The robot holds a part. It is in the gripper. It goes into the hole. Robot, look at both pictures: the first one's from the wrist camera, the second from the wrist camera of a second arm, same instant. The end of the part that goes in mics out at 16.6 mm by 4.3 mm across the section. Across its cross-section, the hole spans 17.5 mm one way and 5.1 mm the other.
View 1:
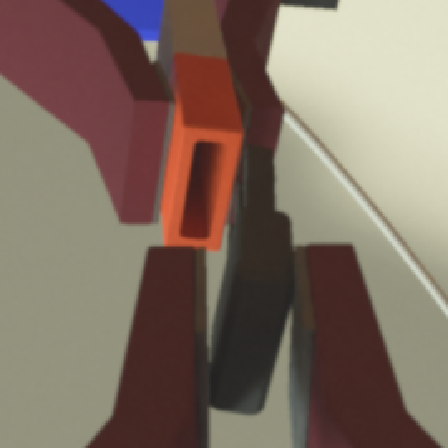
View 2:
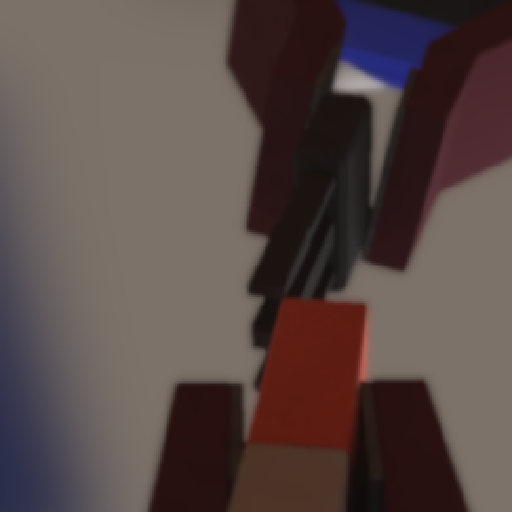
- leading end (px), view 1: (250, 191)
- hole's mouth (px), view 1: (202, 191)
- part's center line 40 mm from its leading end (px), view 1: (249, 330)
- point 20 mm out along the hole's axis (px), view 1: (212, 262)
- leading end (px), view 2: (268, 341)
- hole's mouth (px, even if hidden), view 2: (323, 384)
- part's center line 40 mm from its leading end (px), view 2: (341, 176)
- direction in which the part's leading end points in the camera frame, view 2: [-0.25, 0.69, -0.68]
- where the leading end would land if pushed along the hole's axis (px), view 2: (264, 358)
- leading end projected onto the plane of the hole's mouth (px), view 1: (247, 179)
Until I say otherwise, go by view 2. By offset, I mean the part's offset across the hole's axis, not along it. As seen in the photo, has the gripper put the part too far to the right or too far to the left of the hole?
It has put it too far to the left.
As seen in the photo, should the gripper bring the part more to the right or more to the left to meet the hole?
It should bring it more to the right.
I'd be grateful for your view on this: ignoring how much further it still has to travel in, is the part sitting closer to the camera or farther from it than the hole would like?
closer
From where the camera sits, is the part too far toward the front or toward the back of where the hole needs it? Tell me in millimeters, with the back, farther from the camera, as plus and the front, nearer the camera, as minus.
-1.7 mm
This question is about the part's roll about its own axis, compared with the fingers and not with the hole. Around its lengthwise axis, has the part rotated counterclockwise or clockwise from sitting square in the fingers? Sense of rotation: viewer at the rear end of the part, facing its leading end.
clockwise
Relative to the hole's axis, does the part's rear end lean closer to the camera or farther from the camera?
closer
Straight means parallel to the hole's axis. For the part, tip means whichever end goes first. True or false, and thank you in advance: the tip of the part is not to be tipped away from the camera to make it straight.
True
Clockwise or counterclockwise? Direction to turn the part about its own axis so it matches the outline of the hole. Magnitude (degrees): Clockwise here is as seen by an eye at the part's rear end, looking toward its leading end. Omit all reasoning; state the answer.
counterclockwise, 0.9°
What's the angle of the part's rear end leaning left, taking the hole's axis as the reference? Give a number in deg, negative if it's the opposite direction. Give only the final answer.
-6.3
